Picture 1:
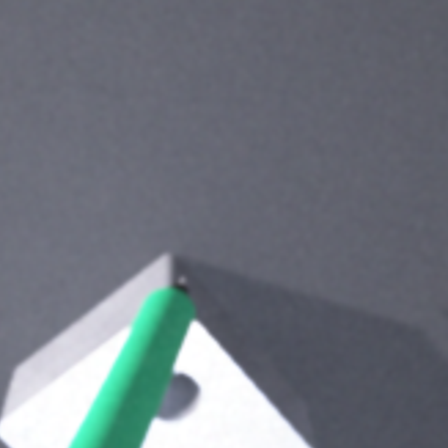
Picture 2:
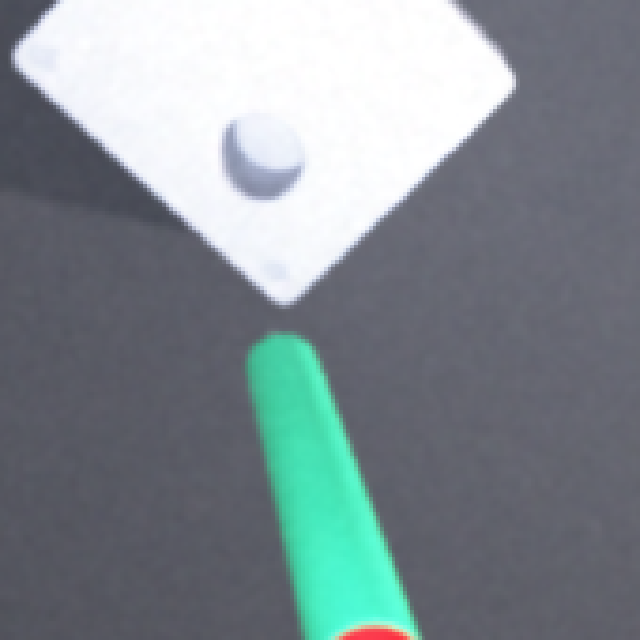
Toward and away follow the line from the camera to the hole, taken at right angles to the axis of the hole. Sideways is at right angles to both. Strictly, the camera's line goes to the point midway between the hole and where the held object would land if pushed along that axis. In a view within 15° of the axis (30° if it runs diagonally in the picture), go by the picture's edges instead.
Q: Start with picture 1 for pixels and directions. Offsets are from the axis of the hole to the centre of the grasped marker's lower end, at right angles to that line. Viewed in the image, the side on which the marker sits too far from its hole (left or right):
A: Right
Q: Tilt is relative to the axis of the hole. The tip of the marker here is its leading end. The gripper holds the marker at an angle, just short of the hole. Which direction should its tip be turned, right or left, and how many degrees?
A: Left, 11 degrees
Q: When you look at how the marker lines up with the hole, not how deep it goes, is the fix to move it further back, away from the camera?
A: Yes
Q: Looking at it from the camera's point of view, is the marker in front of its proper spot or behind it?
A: front
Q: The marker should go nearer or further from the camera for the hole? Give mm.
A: Further, 35.7 mm.
